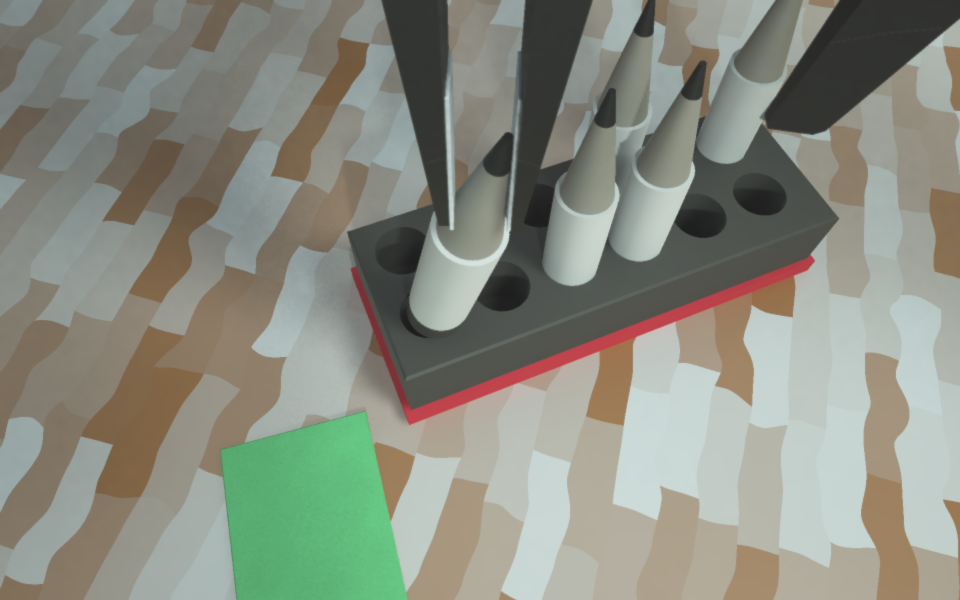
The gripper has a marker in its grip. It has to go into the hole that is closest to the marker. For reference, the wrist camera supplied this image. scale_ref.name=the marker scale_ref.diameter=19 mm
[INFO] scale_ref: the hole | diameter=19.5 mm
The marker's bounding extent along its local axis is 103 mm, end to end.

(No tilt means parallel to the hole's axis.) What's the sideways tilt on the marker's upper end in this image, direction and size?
Right, 8.8°
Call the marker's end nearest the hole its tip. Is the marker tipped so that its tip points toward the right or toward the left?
Its tip points toward the left.
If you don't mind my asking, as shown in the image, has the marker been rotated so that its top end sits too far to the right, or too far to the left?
Its top end sits 8.8° too far to the right.
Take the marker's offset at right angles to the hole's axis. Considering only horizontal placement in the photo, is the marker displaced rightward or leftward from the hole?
It's displaced rightward.
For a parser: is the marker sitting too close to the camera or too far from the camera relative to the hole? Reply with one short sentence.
It is too close to the camera.
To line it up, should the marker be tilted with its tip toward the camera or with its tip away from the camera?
Tilt it 10.6° with its tip toward the camera.
